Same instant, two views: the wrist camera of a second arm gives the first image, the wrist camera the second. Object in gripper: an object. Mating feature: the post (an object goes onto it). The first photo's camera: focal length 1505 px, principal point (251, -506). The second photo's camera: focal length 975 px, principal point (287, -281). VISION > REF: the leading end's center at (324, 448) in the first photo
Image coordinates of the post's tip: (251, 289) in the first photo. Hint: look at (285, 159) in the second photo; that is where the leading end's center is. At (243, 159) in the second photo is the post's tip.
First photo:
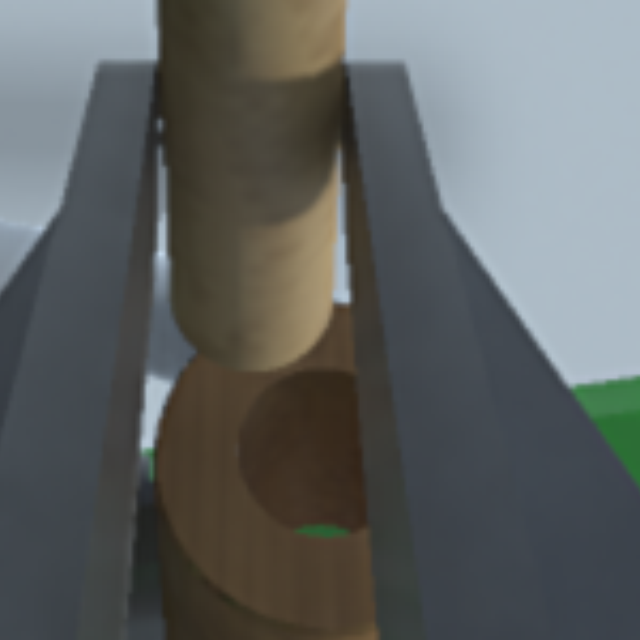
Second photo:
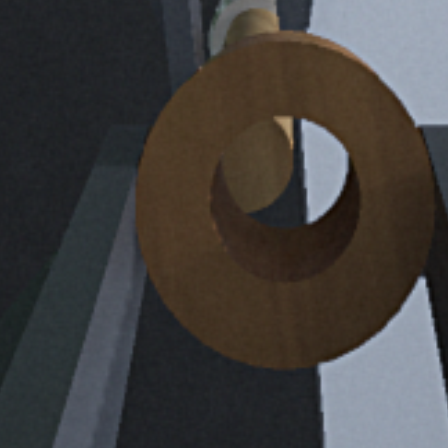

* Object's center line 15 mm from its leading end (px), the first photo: (322, 605)
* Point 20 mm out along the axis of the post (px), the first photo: (251, 472)
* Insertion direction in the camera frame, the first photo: [0.00, -0.86, -0.50]
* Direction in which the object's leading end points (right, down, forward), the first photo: [-0.01, -0.92, -0.38]
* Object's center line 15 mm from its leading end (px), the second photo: (285, 197)
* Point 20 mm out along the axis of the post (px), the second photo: (233, 244)
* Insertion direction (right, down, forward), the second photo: [-0.01, 0.13, 0.99]
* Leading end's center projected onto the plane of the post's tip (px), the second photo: (284, 121)
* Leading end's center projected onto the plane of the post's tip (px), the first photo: (328, 337)

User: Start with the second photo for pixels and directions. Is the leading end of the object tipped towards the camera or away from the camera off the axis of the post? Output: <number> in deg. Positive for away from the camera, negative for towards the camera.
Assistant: 8

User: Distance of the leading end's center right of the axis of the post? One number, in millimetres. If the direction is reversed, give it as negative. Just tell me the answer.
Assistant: 4

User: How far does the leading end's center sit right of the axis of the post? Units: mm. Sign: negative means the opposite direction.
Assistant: 4

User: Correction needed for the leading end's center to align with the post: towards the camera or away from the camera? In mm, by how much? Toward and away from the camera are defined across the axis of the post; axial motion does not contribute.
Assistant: Away, 4 mm

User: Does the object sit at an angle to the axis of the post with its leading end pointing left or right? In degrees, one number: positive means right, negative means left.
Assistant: 1

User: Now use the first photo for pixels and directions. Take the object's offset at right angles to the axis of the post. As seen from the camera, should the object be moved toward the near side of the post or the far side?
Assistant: far
